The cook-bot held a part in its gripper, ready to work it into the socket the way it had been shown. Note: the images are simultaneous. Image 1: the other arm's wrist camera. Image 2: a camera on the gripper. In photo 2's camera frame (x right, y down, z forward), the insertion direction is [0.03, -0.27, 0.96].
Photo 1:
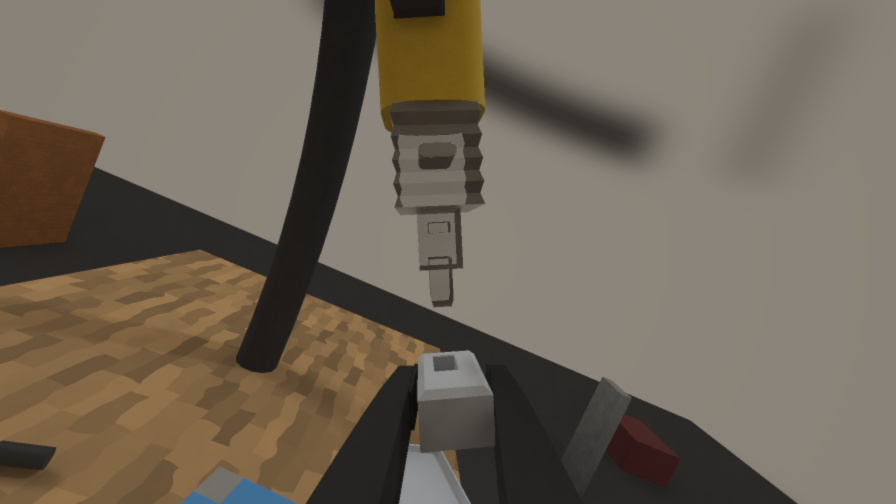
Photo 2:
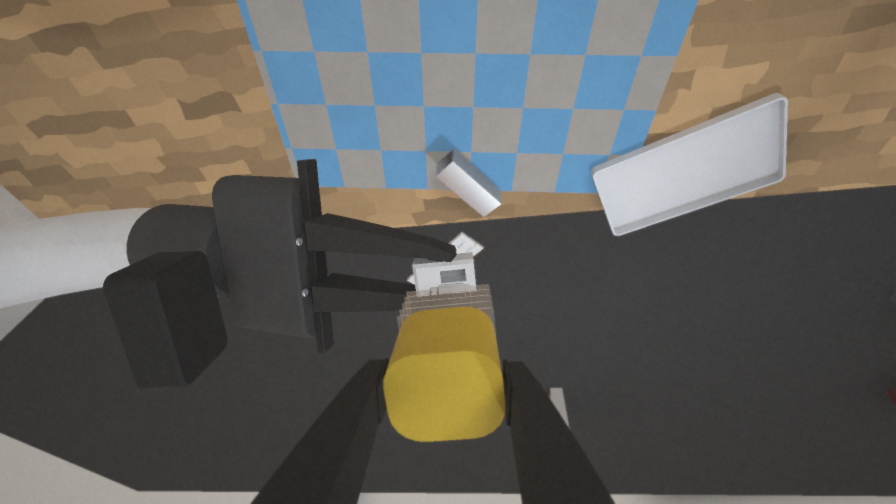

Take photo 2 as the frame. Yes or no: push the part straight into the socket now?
Yes. It's lined up and straight, so guide it straight in.
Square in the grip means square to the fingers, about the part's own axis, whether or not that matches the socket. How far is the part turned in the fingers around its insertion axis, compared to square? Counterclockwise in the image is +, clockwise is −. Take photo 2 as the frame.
6°
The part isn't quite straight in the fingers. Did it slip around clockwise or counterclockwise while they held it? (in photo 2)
It slipped around counterclockwise, 6 degrees.
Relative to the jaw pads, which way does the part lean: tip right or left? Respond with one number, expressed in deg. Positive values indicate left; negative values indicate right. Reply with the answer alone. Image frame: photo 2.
0
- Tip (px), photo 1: (441, 303)
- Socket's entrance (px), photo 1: (444, 362)
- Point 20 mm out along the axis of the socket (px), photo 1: (441, 301)
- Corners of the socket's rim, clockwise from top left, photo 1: (432, 356), (453, 354), (458, 369), (434, 371)
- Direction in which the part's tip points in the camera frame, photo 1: [0.05, 1.00, 0.04]
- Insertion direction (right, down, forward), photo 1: [0.05, 1.00, 0.04]
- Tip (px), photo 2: (452, 288)
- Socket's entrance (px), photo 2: (452, 276)
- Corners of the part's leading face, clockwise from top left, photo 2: (440, 284), (462, 282), (463, 292), (441, 294)
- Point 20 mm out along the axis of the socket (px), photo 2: (452, 289)
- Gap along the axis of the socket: 19 mm
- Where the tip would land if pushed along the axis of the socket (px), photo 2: (452, 276)
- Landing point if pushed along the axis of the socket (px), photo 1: (444, 362)
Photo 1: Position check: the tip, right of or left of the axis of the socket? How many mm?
0 mm
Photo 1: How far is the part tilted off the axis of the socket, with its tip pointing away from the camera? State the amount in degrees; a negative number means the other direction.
0
